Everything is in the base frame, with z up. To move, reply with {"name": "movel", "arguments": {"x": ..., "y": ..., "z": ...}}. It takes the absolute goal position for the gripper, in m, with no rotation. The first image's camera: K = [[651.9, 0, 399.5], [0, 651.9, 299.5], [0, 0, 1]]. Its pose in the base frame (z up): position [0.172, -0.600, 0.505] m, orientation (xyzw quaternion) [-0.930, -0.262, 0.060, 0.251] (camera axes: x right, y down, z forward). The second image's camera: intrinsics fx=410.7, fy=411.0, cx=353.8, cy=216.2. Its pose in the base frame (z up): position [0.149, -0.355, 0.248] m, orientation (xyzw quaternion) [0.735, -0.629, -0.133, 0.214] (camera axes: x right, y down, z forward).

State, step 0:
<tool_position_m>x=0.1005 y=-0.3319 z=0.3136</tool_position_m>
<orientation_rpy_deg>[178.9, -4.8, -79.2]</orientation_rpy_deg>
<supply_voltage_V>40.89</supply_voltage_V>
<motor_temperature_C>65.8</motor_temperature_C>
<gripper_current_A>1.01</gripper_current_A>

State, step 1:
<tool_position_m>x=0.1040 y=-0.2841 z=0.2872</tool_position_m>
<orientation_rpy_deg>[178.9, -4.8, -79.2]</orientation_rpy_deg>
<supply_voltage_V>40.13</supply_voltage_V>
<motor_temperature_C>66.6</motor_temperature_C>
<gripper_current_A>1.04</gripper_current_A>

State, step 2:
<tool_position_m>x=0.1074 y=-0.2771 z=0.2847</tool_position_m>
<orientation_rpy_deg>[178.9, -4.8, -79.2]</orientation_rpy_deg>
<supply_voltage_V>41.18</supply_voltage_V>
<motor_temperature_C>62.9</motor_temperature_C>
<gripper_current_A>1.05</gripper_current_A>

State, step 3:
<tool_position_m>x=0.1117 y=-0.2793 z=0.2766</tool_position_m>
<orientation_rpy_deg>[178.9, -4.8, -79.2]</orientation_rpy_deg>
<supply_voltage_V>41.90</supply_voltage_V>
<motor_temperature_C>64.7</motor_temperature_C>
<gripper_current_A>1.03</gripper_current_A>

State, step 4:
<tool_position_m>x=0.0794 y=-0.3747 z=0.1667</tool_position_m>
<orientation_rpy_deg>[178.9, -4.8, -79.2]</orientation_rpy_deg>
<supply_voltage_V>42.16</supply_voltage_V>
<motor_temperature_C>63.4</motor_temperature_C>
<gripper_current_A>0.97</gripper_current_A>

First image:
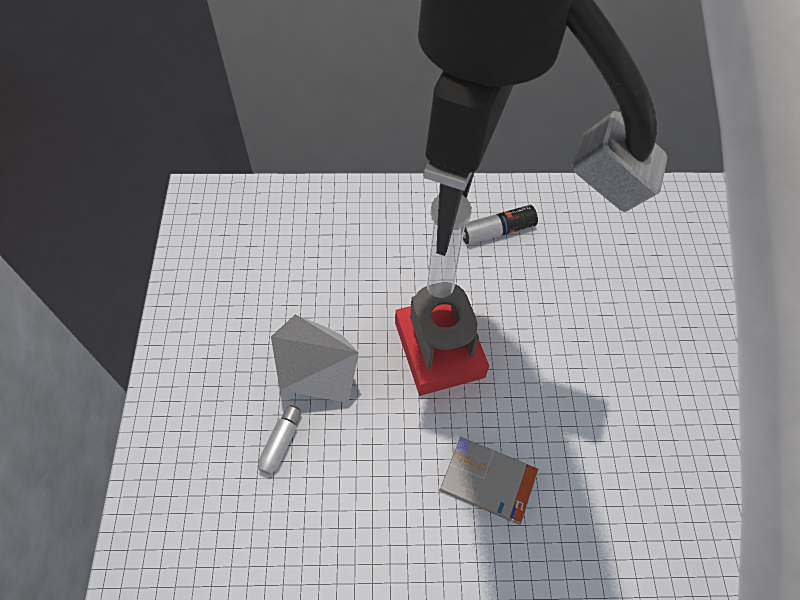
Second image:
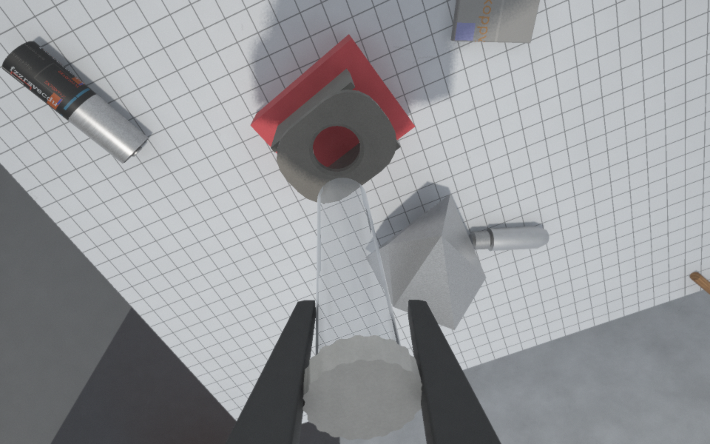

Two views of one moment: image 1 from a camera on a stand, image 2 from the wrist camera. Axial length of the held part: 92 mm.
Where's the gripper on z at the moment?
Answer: 0.1667

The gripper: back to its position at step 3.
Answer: {"name": "movel", "arguments": {"x": 0.1117, "y": -0.2793, "z": 0.2766}}

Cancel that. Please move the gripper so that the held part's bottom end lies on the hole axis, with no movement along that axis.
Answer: {"name": "movel", "arguments": {"x": 0.0863, "y": -0.3728, "z": 0.1667}}
